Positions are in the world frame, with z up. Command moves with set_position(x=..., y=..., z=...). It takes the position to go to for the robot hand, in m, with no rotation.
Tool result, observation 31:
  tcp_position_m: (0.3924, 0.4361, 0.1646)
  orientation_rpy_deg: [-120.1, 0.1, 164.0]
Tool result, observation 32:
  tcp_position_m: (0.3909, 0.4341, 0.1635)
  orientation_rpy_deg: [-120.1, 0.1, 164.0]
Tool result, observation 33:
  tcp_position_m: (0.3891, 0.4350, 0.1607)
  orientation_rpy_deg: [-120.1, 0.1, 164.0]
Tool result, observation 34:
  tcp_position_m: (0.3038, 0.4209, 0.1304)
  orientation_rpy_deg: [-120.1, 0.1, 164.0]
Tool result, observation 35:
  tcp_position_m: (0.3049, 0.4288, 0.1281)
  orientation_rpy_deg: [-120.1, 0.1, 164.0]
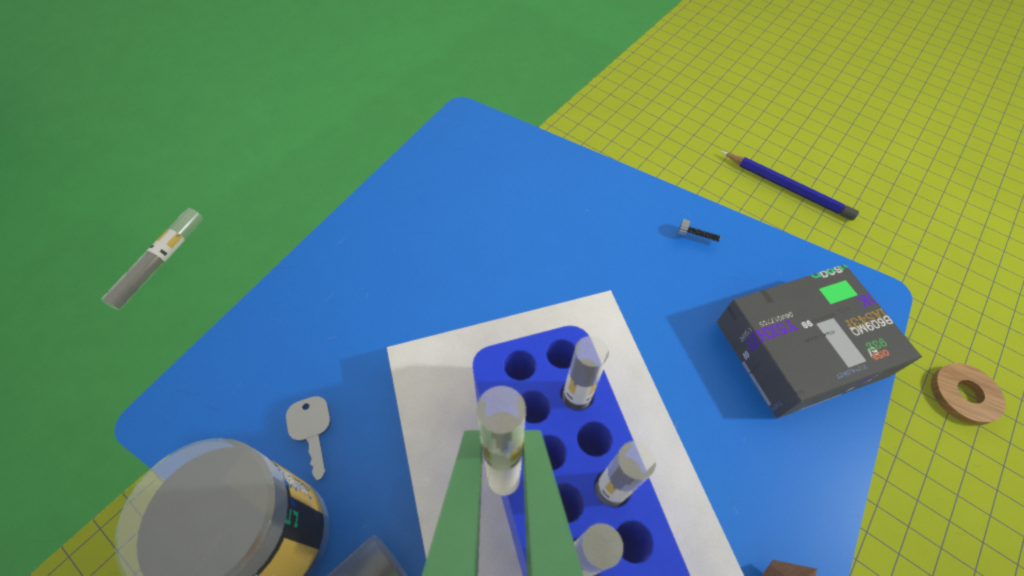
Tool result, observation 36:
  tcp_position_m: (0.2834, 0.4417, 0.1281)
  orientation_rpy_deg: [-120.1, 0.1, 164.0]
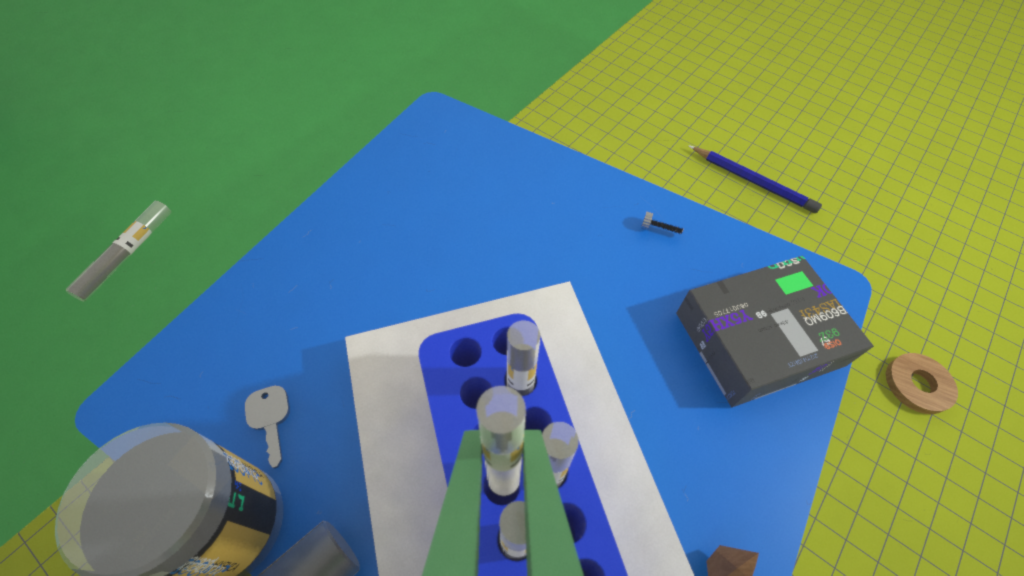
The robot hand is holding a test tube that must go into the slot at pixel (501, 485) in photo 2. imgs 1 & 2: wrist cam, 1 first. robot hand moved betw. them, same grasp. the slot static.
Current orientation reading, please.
[-120.1, 0.1, 164.0]
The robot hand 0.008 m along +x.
set_position(x=0.2914, y=0.4417, z=0.1281)
